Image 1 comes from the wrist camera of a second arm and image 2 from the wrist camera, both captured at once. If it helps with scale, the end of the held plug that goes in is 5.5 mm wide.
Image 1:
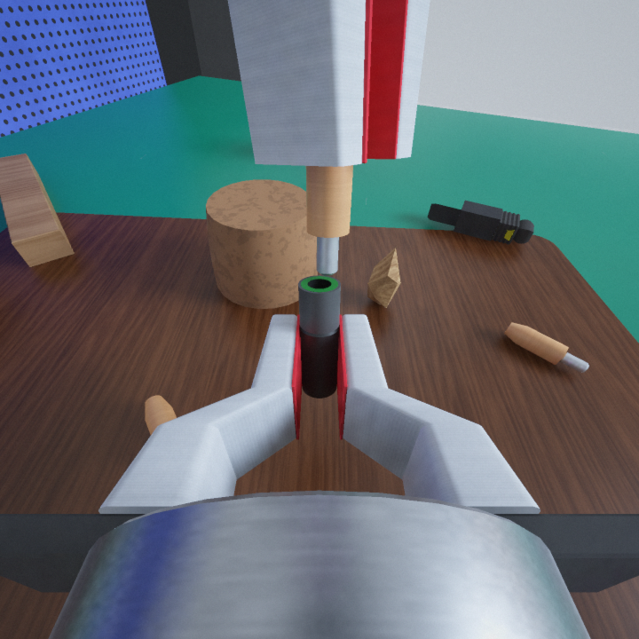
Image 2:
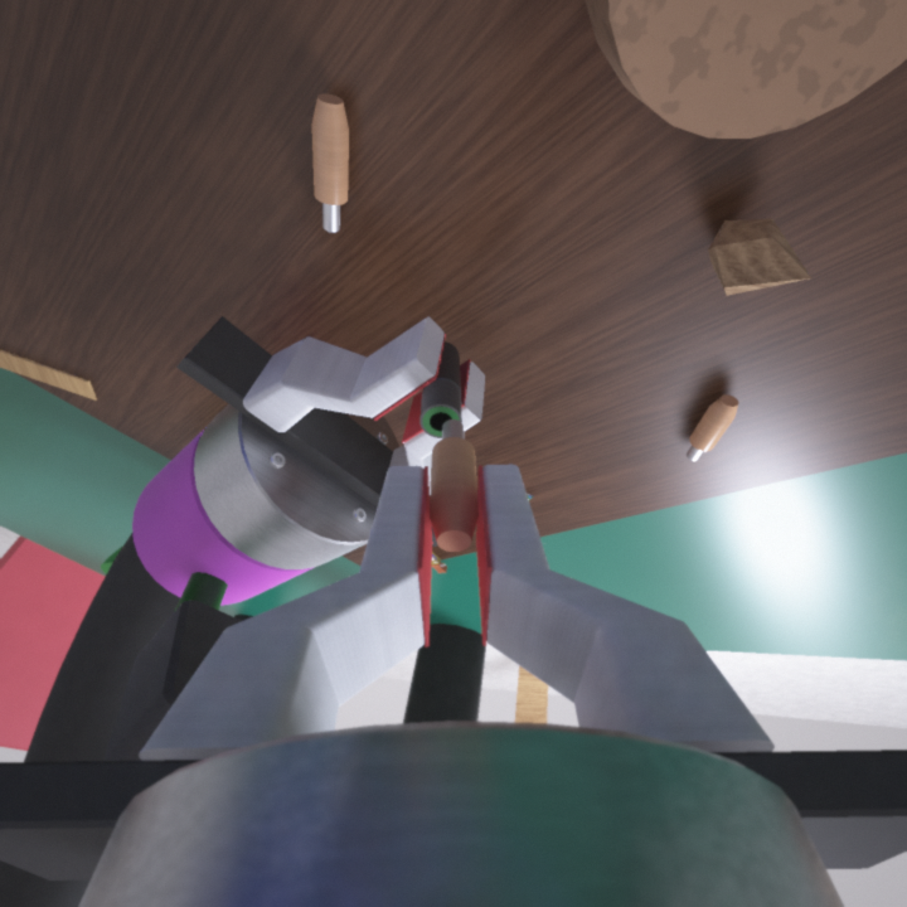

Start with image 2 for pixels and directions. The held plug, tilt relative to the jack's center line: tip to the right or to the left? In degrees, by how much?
0.2 deg right
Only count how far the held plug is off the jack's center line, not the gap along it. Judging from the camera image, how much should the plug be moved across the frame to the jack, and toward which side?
3.2 mm toward the left
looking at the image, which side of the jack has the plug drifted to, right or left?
right
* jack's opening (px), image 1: (319, 283)
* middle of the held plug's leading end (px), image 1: (326, 272)
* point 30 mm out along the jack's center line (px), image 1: (319, 154)
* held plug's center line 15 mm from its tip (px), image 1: (328, 214)
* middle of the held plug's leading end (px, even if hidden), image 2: (453, 426)
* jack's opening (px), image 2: (441, 421)
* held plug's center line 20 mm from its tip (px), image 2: (453, 479)
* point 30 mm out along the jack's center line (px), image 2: (439, 504)
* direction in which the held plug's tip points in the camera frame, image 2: [-0.01, -0.65, 0.76]
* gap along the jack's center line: 2.1 mm
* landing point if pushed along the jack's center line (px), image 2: (453, 421)
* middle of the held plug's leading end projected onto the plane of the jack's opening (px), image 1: (326, 279)
